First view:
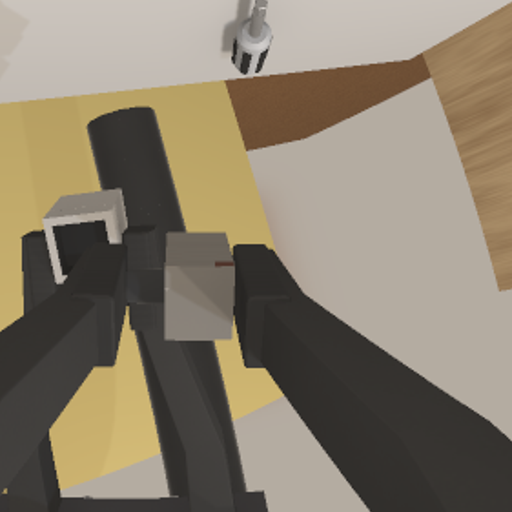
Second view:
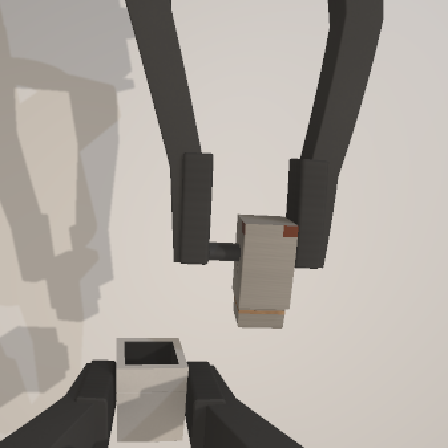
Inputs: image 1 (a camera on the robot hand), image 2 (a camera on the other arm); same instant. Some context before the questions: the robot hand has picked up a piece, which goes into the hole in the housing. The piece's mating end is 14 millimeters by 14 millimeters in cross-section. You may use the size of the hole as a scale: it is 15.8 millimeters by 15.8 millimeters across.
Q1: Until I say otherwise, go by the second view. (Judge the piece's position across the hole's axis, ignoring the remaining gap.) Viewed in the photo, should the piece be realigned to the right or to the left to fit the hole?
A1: Left

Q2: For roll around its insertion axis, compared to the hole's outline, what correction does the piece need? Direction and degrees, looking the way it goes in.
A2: Counterclockwise 9.4°
